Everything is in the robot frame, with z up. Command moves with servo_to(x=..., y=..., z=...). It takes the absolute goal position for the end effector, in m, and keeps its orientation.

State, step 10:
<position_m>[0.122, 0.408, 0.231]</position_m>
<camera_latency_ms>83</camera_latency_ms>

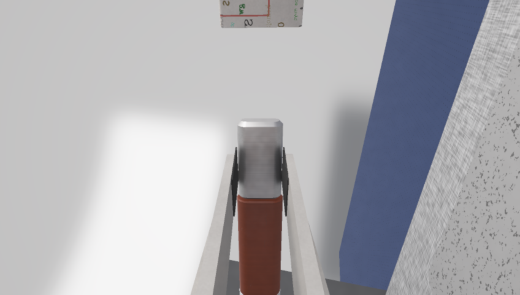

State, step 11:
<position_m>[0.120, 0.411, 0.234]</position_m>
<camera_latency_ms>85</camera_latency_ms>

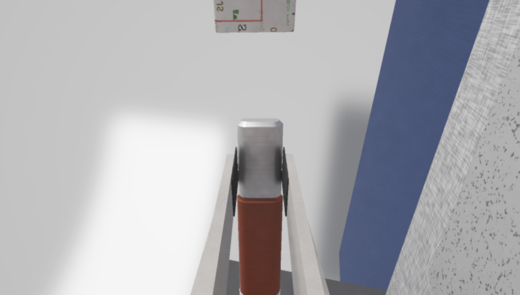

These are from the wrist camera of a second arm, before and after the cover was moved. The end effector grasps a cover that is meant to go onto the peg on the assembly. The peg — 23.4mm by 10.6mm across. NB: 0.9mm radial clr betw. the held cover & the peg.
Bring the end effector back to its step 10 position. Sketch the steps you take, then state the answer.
Now at [0.120, 0.411, 0.234]
Move by [0.002, -0.003, -0.003]
x: 0.120 + 0.002 = 0.122
y: 0.411 - 0.003 = 0.408
z: 0.234 - 0.003 = 0.231
=> servo_to(x=0.122, y=0.408, z=0.231)
